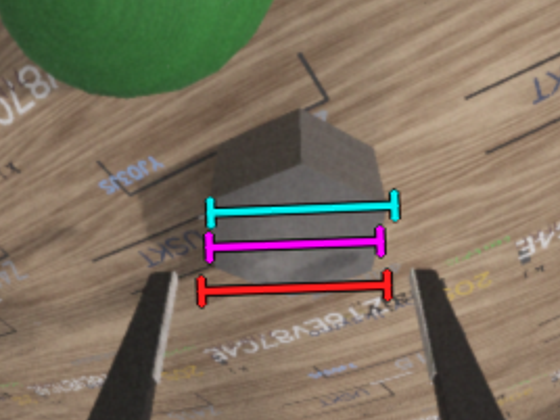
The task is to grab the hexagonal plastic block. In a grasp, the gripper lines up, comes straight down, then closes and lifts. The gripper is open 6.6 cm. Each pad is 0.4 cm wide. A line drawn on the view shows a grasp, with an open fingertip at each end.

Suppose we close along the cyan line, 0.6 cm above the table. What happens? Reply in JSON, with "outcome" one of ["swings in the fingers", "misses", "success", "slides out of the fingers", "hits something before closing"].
{"outcome": "success"}
